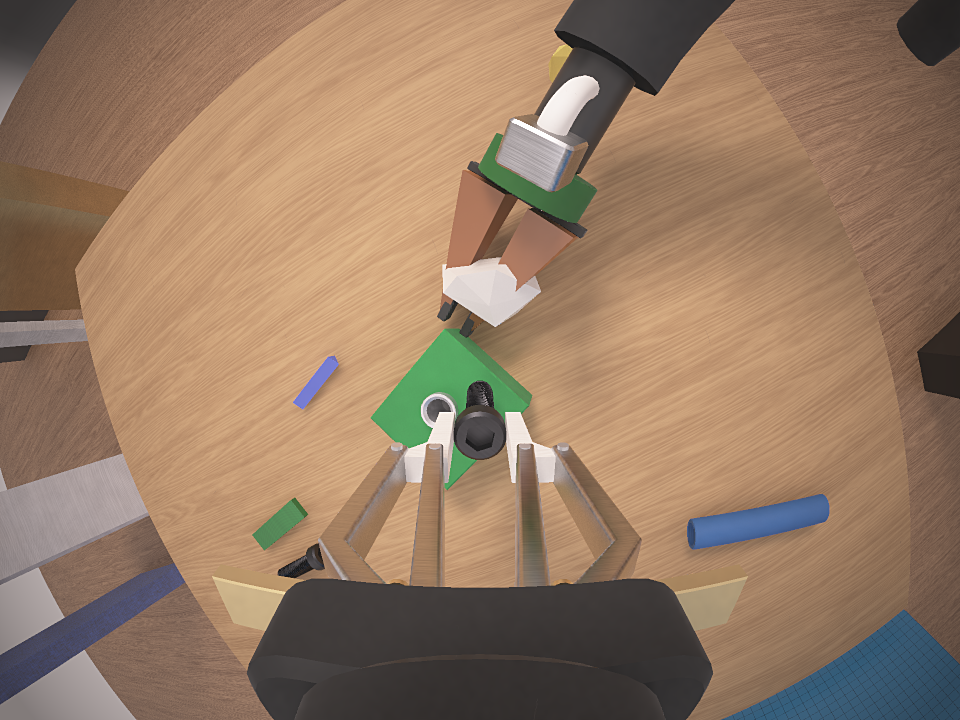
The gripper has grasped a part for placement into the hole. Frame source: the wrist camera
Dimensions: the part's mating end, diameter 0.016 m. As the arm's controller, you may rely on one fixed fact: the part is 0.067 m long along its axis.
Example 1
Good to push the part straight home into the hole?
No. Swing the part's back end 10° left and 9° up in the image, pivoting on its tip. Shift the part 2.84 cm left and 1.45 cm down in the image. Then guide it straight in.
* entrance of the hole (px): (437, 412)
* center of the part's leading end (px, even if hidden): (479, 392)
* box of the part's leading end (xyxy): [468, 381, 491, 403]
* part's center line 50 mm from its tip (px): (479, 423)
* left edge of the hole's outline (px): (425, 411)
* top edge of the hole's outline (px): (437, 399)
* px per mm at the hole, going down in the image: 1.5
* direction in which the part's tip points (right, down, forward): [0.00, -0.24, 0.97]
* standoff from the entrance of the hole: 0.53 cm
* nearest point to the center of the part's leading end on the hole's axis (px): (435, 413)
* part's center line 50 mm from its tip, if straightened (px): (462, 408)
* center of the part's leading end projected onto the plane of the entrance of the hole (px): (481, 391)
